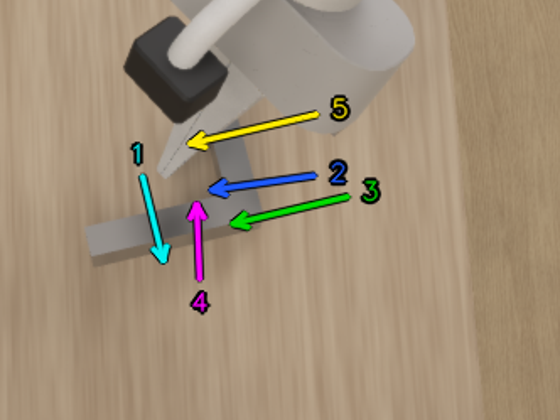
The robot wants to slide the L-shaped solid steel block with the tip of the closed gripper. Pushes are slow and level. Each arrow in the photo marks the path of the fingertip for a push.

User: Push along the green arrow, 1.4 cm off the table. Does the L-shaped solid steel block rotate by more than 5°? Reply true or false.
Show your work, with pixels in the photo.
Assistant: The push goes from (347, 196) to (233, 223).
In the photo, it goes mostly left.
The center of mass is at (195, 192).
The push's line passes below the center of mass.
Pushing left, below the center of mass, turns it clockwise.
Answer: true
